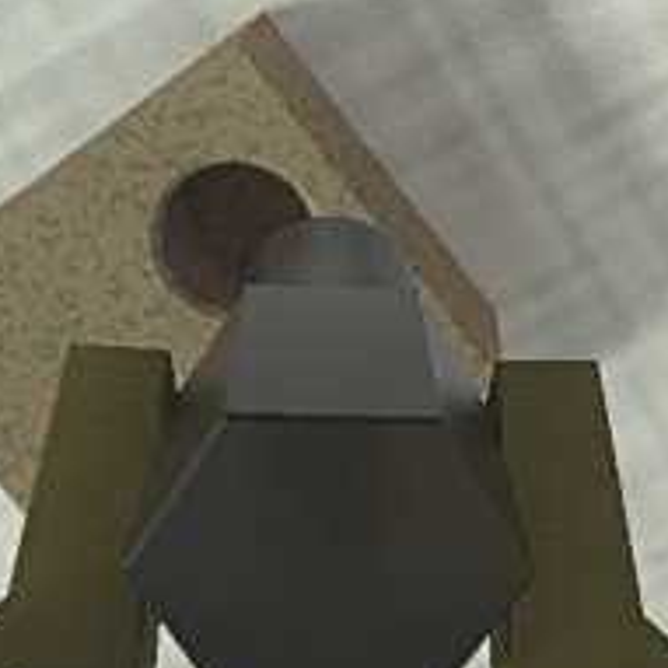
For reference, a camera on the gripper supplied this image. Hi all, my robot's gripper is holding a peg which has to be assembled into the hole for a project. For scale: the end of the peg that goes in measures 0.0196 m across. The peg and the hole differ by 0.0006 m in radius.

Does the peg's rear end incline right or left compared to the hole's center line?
right

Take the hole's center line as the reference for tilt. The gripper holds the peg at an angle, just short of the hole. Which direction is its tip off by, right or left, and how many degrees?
Left, 3.6 degrees

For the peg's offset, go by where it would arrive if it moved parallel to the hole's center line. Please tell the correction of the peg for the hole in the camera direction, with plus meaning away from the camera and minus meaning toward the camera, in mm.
+7 mm

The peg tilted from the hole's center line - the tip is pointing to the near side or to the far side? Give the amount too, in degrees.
far side, 2.7°

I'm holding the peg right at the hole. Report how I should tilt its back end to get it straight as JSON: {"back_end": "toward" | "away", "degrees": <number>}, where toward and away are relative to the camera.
{"back_end": "away", "degrees": 2.7}

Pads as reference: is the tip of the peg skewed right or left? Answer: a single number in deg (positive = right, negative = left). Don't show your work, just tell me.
-0.6

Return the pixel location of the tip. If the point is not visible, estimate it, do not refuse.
(330, 296)

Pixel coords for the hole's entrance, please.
(235, 240)

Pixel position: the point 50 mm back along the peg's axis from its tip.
(329, 508)

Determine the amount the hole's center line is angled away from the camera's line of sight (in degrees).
20.0°

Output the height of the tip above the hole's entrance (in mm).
27 mm

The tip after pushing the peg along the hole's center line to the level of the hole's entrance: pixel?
(346, 223)

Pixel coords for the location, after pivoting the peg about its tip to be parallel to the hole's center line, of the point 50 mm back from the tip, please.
(280, 521)

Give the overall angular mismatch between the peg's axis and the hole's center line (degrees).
4.5°
